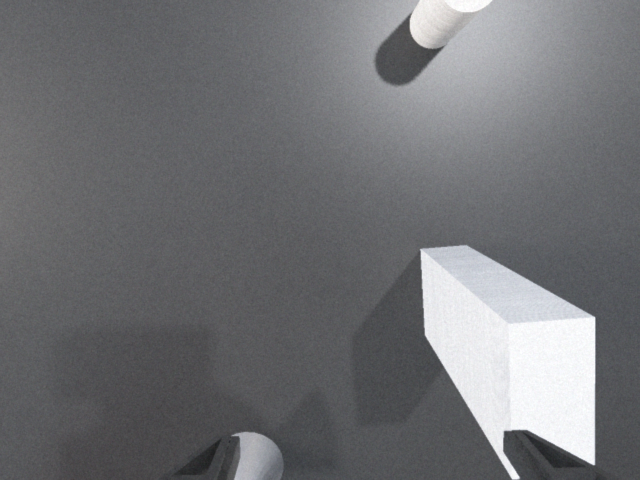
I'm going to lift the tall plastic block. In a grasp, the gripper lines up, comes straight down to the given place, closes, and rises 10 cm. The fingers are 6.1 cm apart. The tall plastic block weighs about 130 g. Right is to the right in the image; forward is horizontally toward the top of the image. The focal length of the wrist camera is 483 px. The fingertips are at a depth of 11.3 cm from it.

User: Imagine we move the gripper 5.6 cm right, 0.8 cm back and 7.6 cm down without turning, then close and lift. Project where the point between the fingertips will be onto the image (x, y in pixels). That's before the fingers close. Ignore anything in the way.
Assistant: (494, 351)

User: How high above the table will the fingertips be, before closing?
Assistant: 7.7 cm

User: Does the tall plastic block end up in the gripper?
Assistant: Yes.

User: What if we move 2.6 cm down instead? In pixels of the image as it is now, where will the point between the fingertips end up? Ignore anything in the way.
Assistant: (362, 391)

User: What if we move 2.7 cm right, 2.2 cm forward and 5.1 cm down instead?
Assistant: (438, 294)

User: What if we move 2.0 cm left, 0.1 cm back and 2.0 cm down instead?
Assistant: (292, 402)
